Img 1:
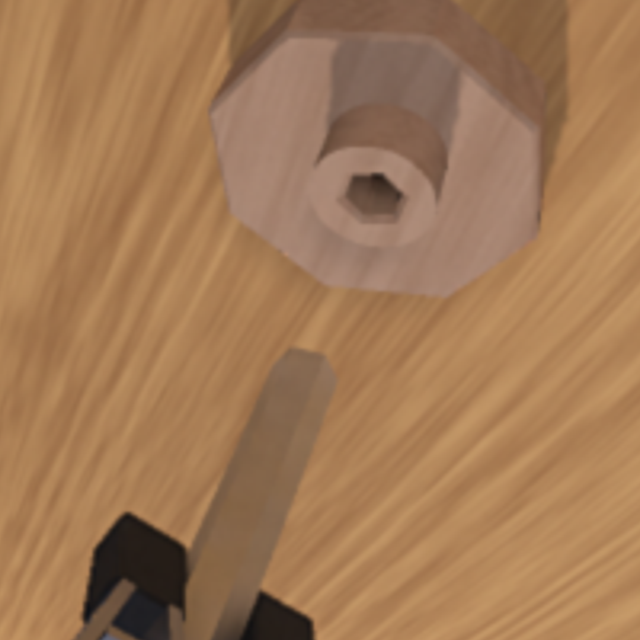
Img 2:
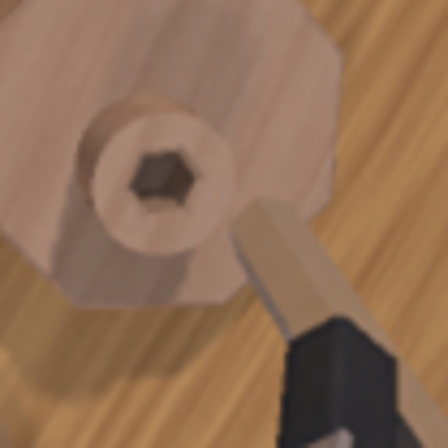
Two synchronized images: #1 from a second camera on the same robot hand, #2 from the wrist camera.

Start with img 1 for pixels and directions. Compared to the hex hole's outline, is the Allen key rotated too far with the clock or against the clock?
with
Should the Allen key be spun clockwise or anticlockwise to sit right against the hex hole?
anticlockwise
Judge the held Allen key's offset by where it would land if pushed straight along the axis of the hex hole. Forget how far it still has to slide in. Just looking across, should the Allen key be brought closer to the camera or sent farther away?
closer
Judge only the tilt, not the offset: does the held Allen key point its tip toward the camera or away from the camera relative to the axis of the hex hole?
away
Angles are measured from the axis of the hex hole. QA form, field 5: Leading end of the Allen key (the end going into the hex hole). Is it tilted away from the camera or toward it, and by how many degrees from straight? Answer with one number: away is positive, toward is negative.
10°
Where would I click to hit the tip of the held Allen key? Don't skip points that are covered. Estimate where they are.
[306, 370]
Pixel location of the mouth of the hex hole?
[372, 198]
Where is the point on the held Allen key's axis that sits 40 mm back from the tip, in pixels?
[217, 583]
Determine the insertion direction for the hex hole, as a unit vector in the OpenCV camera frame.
[0.32, -0.64, 0.70]
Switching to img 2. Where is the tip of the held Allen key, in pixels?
[262, 228]
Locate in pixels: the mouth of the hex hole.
[165, 184]
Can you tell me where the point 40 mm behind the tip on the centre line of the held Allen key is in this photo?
[384, 414]
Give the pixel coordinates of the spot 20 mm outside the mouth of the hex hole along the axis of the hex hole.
[207, 229]
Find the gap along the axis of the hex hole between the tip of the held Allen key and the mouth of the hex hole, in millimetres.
32.9 mm
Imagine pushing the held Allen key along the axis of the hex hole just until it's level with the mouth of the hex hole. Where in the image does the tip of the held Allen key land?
[185, 155]
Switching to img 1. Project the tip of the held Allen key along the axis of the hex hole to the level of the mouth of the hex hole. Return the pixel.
[358, 217]
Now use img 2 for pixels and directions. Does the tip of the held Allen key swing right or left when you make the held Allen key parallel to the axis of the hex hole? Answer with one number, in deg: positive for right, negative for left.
-2
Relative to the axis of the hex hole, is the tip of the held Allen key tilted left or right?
right
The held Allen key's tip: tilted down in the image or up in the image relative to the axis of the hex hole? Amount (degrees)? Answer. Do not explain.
up, 9 degrees
